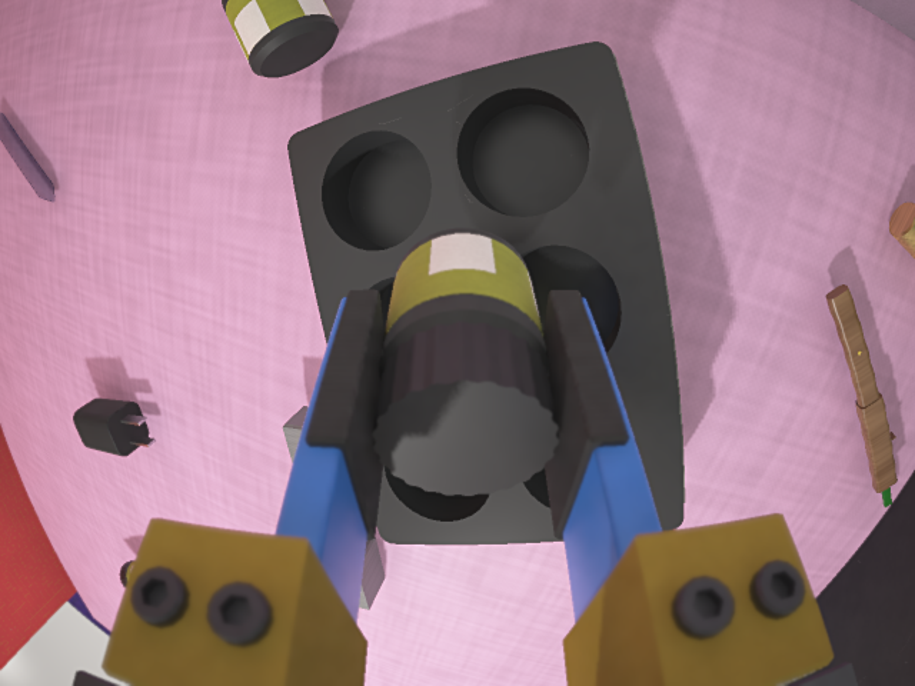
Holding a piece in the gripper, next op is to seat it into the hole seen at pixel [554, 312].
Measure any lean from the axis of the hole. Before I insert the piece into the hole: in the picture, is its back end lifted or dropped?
Dropped
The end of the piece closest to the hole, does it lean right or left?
It leans left.
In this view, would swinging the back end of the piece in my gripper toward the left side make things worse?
No
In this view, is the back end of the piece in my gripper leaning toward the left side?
No
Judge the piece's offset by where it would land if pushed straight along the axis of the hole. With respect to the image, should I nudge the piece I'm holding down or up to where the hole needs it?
down
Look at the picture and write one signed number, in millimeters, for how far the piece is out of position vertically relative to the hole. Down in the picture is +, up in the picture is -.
-8 mm
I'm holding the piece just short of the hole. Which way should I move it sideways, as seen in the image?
Right.
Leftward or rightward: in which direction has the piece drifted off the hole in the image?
Leftward
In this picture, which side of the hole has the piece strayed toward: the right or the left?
It has strayed toward the left.
